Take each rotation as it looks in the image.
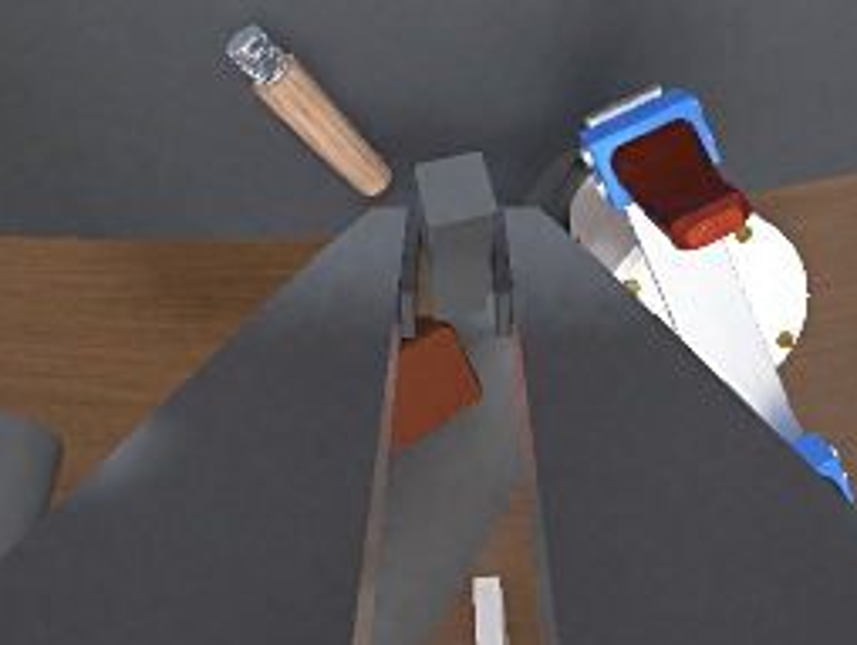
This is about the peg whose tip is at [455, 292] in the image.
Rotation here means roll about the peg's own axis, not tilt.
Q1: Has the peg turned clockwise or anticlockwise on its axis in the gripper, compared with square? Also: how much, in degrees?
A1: Anticlockwise, 14°
